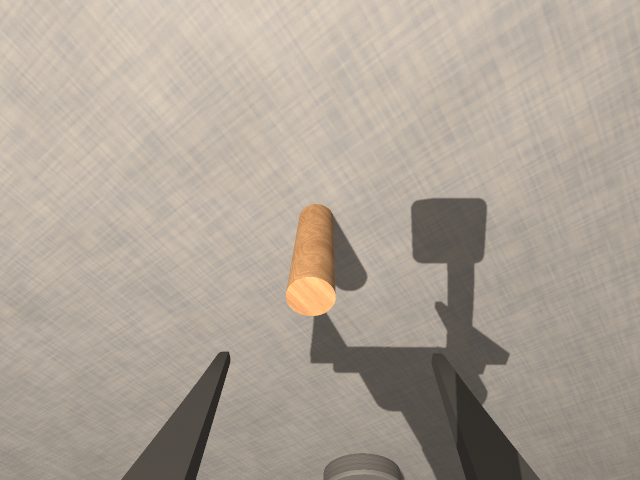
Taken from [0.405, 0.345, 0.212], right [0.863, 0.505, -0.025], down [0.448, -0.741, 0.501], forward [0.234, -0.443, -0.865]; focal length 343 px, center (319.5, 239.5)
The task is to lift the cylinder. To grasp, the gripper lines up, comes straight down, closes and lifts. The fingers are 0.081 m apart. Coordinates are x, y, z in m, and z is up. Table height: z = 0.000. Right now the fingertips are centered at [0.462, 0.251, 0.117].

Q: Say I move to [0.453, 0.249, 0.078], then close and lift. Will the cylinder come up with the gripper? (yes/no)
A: yes

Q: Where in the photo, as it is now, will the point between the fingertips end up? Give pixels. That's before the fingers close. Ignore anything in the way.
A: [311, 290]

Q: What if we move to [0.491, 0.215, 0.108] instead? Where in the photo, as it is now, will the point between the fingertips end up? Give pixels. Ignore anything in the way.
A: [343, 408]

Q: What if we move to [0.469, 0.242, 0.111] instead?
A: [333, 364]

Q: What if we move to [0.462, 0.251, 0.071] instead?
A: [330, 286]

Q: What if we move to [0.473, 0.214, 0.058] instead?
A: [314, 322]
